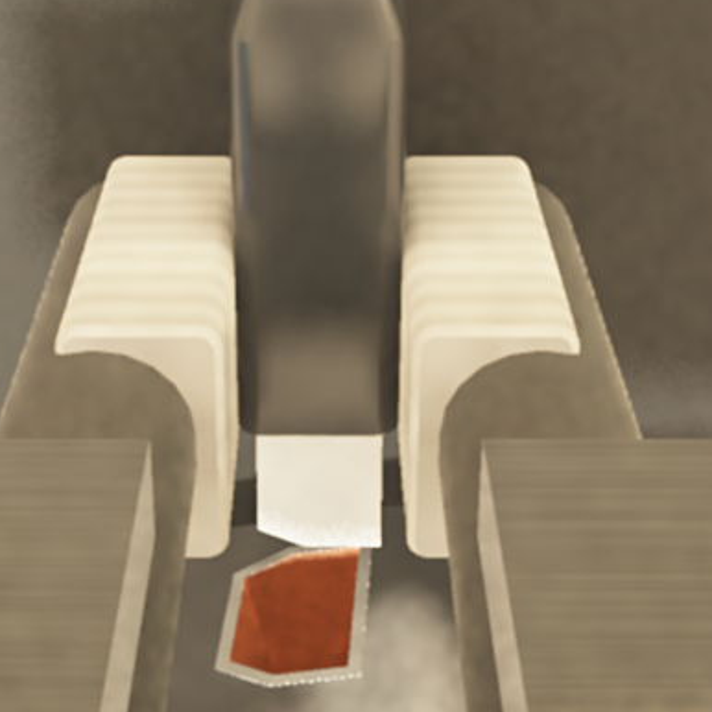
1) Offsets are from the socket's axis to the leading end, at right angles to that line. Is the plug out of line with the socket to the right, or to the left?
right

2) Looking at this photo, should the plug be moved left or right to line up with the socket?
It should be moved left.

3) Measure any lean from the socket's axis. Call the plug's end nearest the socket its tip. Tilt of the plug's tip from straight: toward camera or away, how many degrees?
Away, 2°

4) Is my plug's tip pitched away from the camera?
Yes.

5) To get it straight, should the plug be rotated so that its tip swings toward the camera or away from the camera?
Toward the camera

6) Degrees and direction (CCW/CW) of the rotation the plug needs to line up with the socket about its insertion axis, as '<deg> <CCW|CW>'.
5 CW

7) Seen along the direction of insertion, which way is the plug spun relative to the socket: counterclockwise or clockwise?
It's spun counterclockwise.

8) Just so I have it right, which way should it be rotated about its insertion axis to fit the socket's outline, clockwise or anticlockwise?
Clockwise

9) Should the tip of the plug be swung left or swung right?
It should be swung right.

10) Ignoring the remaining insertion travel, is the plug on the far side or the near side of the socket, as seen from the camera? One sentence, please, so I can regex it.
It is on the far side.
